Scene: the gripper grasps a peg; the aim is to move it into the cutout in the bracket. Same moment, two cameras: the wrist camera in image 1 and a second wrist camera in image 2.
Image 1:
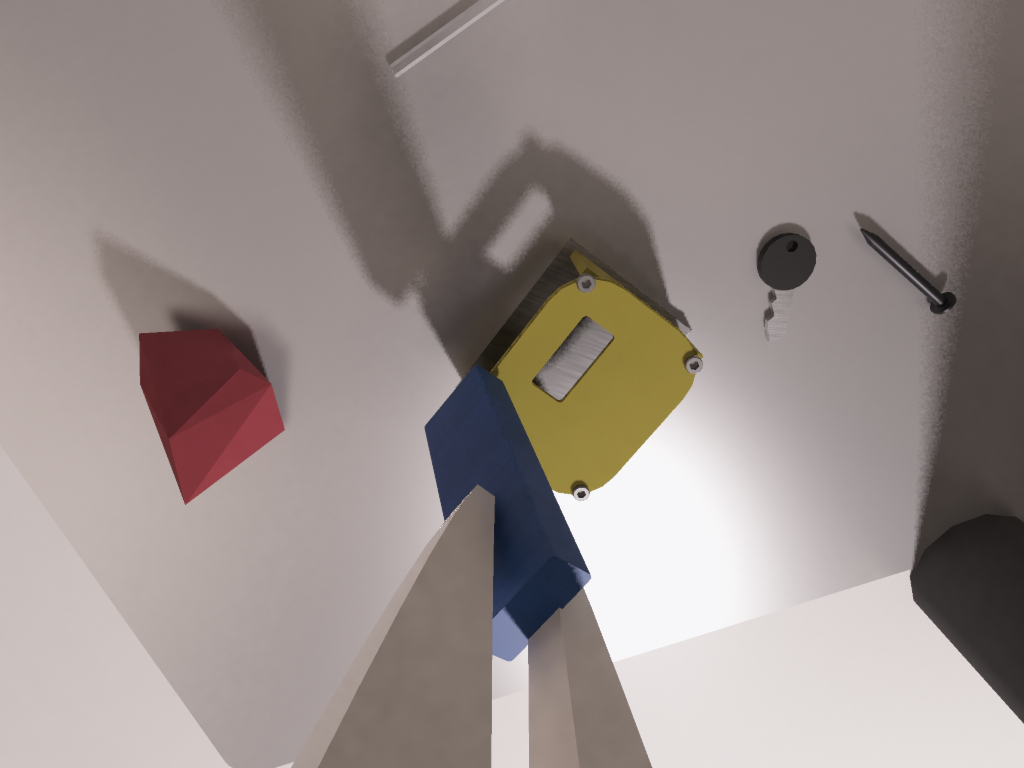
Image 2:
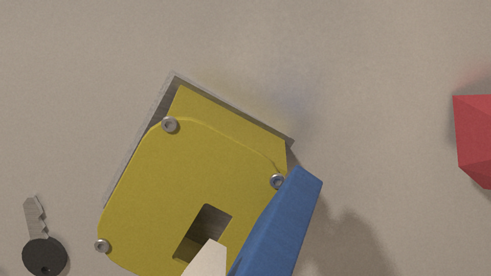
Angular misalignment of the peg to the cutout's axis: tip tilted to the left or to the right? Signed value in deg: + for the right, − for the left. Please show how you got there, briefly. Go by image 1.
Tip at (463, 405)
50 mm back along its center line: (497, 507)
If it were straight, that would be at (456, 488)
The difference has a component of 37.7 px to the right
At about 4.29 px/mm, that's 37.7 / 4.29 = 8.8 mm
Its tail end leans asin(8.8 / 50) = 10° that way, so its tip points to the left
So: -10
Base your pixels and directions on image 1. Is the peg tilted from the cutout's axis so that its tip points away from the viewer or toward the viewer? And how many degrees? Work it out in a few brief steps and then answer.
Tip at (463, 405)
50 mm back along its center line: (497, 507)
If it were straight, that would be at (456, 488)
The difference has a component of 26.2 px away from the viewer
At about 3.79 px/mm, that's 26.2 / 3.79 = 6.9 mm
Its tail end leans asin(6.9 / 50) = 8° that way, so its tip points toward the viewer
So: 8 degrees toward
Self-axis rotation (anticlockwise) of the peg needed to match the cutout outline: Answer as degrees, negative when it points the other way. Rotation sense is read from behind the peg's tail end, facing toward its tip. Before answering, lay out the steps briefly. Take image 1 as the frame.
Across its tip, its midline runs from (437, 436) to (490, 373)
Matched to the cutout, that would run from (438, 437) to (489, 372)
So it's rolled about 2° clockwise
So: 2
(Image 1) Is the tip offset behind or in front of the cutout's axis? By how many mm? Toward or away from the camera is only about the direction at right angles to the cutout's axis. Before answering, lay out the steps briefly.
Image 1: tip at (463, 405), cutout at (572, 360)
Image 2: tip at (289, 201), cutout at (202, 237)
Let g be the gap along the axis, d the offset away from image 1's camera, and s the offset to the right in image 1
s ≈ -33.6 mm
In image 1 it looks 2.3 mm out along the axis: 0.34 g + 0.91 d + 0.22 s = 2.3
In image 2 it looks -16.9 mm out along the axis: 0.51 g - 0.79 d + 0.34 s = -16.9
Solving: g = 3.6 mm, d = 9.3 mm
So: 9.3 mm behind
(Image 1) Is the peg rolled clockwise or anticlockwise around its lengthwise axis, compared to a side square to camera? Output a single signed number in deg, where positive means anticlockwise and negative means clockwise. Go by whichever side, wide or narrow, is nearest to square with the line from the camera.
36
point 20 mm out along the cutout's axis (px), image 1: (580, 384)
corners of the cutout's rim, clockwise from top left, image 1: (585, 314), (616, 337), (560, 404), (530, 382)
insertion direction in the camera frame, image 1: [-0.03, -0.34, 0.94]
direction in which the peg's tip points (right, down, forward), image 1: [-0.22, -0.45, 0.87]
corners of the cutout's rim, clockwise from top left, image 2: (204, 202), (234, 217), (199, 272), (170, 258)
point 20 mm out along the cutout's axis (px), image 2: (196, 269)
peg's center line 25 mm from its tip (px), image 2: (276, 231)
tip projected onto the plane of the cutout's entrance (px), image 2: (289, 196)
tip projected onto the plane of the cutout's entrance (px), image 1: (464, 400)
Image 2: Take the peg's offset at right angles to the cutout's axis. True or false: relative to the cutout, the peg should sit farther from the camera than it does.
True
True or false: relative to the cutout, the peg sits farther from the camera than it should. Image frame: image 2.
False
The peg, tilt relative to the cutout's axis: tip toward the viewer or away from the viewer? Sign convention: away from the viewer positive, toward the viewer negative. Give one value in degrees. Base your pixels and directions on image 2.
5
